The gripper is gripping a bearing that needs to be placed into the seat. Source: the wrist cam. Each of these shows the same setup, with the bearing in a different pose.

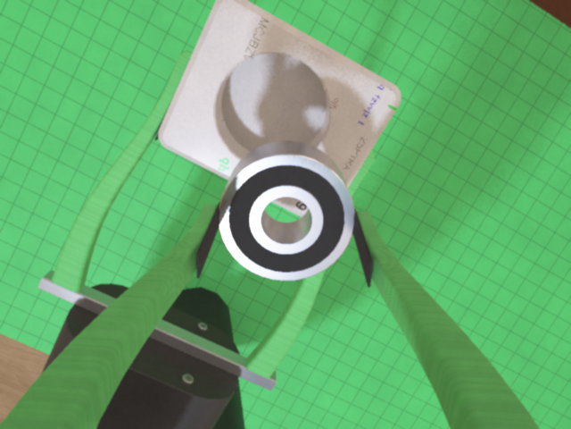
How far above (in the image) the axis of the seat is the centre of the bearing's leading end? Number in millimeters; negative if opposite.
-24.6

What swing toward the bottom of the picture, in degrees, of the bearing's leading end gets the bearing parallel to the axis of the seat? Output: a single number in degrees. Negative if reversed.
0
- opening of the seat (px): (272, 113)
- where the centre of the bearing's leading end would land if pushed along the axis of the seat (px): (287, 179)

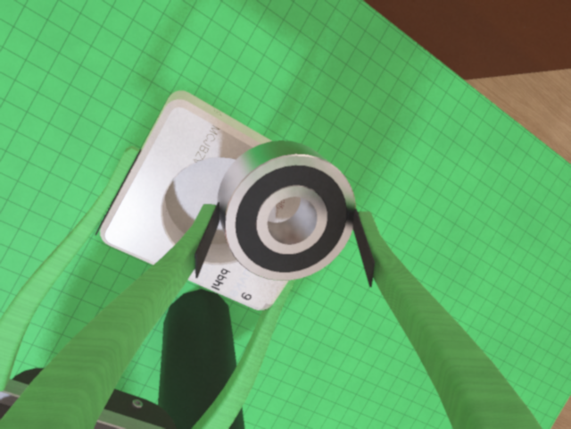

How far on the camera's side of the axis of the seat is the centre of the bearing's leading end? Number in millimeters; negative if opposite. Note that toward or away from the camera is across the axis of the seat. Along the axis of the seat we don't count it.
5.2

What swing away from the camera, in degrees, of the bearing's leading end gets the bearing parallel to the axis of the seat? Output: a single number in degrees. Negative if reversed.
2
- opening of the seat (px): (220, 213)
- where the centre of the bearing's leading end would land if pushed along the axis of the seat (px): (270, 184)

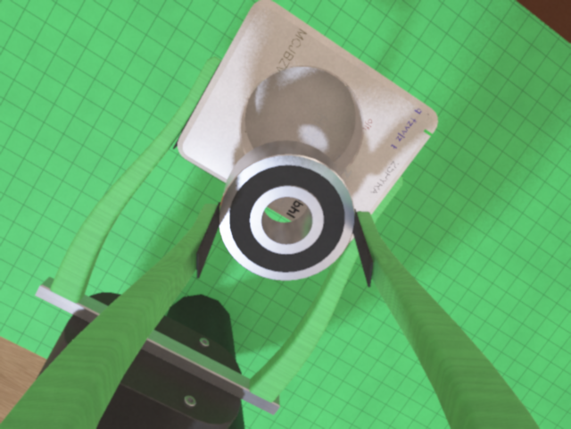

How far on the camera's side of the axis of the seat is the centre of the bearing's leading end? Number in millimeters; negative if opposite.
-20.6

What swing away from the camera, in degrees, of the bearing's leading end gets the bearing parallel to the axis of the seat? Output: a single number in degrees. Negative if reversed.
0
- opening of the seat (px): (301, 130)
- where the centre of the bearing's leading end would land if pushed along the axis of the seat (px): (285, 188)

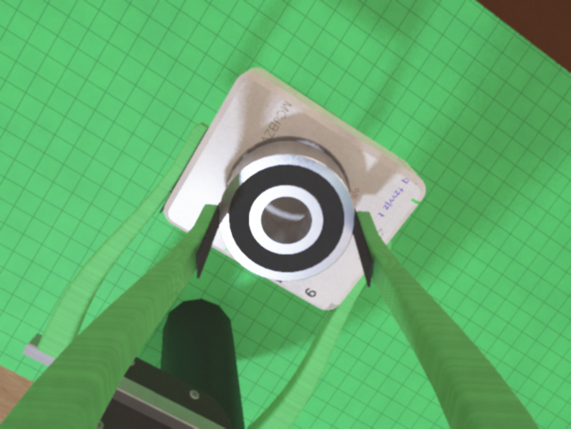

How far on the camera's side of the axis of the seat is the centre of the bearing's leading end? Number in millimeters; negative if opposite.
0.0

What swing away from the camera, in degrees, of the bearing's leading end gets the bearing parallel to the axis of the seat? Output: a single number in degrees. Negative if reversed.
0
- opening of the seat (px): (287, 198)
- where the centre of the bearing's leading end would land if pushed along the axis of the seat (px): (287, 198)

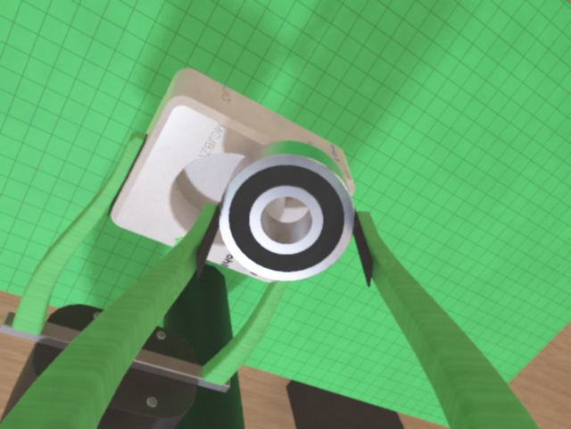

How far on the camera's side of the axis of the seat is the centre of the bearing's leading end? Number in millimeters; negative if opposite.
8.8

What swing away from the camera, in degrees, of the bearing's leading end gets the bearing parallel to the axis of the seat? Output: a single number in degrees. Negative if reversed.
-17
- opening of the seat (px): (228, 203)
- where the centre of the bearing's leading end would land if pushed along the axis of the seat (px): (284, 180)

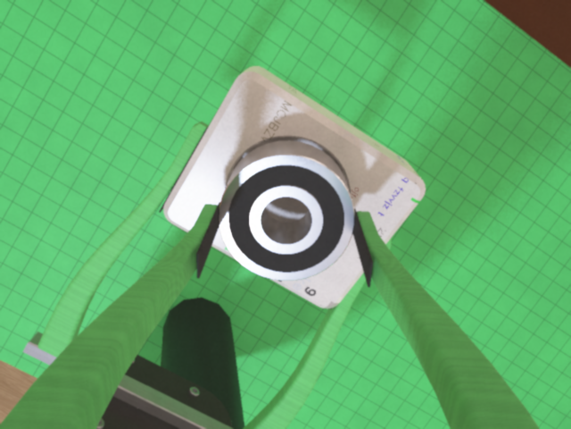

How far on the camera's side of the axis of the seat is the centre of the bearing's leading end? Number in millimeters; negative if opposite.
0.0

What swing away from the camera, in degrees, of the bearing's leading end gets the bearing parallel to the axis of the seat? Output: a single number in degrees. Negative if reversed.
0
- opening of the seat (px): (287, 197)
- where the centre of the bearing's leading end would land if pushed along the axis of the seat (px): (287, 197)
